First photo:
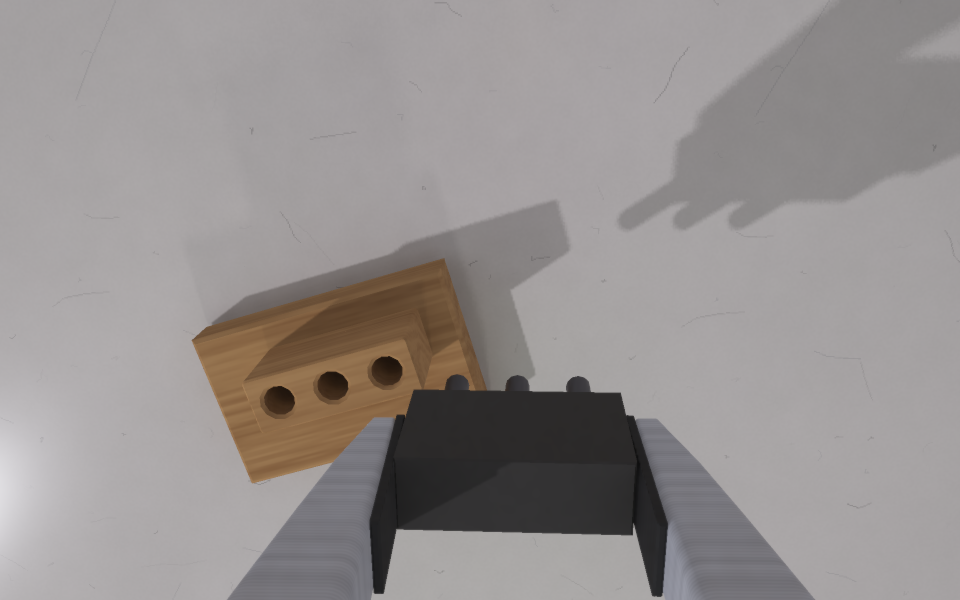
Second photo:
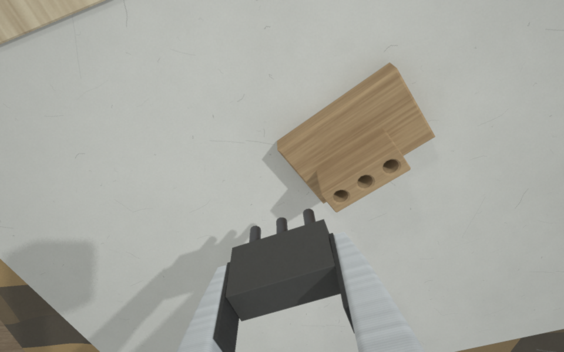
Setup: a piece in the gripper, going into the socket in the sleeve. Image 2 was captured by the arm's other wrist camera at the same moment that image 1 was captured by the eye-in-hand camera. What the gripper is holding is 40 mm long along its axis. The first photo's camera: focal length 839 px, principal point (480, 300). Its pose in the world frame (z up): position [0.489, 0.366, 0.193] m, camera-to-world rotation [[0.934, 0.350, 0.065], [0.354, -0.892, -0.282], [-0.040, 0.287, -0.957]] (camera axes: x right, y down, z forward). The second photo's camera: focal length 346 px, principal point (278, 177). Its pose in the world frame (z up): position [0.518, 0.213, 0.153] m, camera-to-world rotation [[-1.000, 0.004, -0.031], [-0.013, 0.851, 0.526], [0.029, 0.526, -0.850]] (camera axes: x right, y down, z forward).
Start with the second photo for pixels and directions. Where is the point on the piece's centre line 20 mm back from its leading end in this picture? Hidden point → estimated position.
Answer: (283, 253)
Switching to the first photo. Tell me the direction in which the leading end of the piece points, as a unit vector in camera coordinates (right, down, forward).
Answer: [0.06, -0.33, 0.94]
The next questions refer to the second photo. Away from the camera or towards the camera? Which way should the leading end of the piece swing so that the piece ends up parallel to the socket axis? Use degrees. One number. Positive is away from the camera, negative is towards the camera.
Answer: -3
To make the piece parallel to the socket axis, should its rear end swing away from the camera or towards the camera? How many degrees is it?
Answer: 3° away
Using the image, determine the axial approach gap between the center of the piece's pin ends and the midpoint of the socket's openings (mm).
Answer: 5
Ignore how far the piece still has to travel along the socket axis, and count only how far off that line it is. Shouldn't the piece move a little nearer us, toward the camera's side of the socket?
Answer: Yes
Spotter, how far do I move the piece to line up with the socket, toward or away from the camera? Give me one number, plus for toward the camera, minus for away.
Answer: +7 mm
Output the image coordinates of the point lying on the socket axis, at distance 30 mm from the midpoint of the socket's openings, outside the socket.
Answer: (386, 229)
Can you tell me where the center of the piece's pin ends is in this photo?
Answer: (281, 221)
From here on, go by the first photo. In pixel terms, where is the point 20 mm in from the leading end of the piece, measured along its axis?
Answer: (516, 434)
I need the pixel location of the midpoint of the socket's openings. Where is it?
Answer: (332, 387)
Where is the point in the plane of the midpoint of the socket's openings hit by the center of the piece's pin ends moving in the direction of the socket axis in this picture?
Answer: (517, 376)
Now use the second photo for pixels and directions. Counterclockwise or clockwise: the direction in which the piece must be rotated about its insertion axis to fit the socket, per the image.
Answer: counterclockwise
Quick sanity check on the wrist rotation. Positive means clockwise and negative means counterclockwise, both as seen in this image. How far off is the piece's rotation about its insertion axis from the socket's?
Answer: 17°
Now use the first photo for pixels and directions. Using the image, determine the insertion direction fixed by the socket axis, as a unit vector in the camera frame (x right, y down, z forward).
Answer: [0.04, -0.29, 0.96]
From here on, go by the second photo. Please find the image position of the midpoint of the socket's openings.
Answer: (365, 182)
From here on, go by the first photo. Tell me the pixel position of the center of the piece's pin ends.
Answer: (517, 386)
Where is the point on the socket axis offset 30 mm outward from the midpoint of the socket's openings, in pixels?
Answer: (295, 453)
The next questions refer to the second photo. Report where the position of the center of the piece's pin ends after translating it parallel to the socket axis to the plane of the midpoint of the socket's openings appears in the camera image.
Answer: (281, 214)
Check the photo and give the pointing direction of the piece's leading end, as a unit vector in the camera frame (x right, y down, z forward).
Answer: [-0.03, -0.48, 0.88]
